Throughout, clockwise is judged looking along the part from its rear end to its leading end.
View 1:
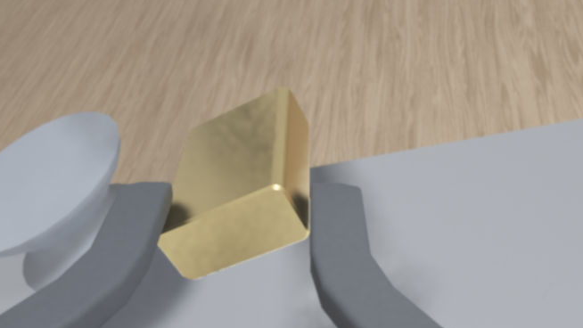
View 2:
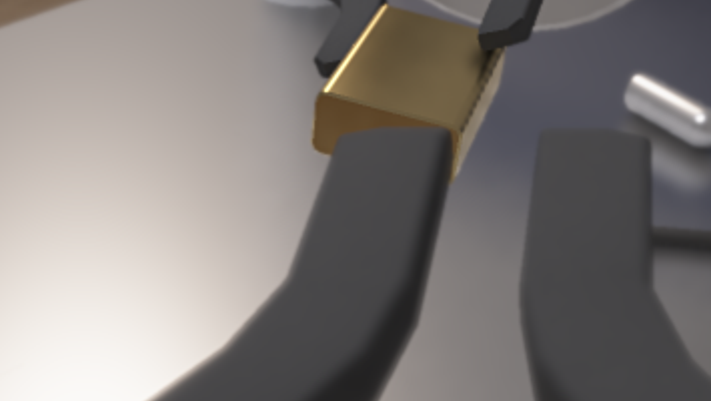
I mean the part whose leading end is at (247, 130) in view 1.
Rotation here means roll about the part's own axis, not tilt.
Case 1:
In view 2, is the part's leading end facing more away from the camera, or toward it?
toward
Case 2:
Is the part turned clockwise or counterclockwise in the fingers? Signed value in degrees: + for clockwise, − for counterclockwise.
-27
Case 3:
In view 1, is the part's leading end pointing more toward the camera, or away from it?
away
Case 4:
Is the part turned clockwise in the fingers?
no
